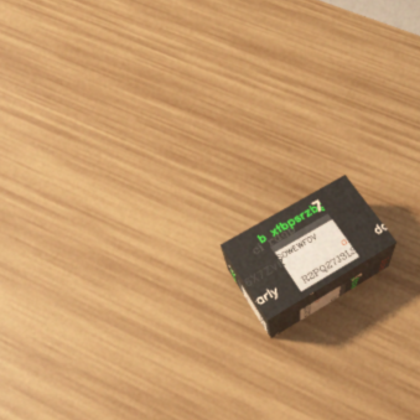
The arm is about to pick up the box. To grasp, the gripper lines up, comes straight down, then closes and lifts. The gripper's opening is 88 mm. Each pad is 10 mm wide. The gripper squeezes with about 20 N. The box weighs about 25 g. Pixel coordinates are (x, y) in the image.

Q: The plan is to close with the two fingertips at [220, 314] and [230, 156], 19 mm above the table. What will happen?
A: A finger catches its edge, and pushes it aside.
